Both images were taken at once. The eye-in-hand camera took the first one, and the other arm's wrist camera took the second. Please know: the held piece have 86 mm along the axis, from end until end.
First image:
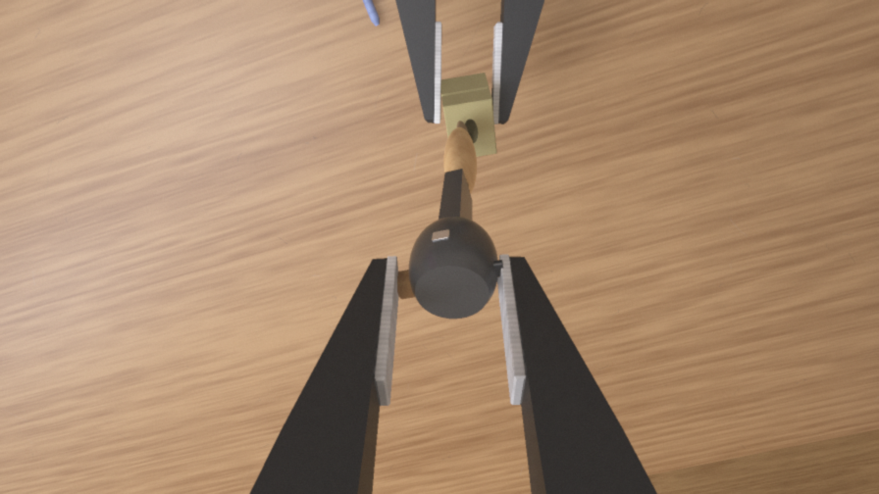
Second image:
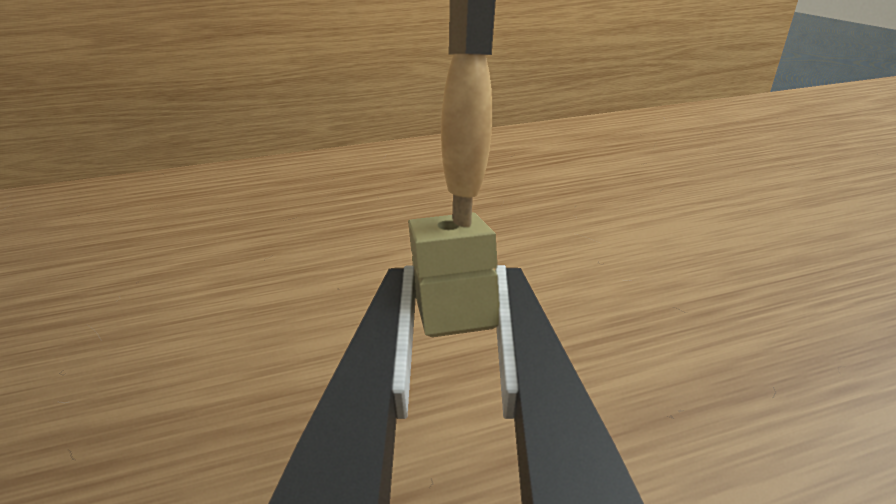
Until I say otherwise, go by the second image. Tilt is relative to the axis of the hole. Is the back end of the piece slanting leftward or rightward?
It slants rightward.
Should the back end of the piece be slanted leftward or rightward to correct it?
It should be slanted leftward.
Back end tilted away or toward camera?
toward
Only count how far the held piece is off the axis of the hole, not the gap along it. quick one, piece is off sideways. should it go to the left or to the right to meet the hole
to the left
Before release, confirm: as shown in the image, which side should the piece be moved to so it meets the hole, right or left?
Left
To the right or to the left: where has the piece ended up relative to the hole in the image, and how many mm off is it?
To the right, 3.2 mm
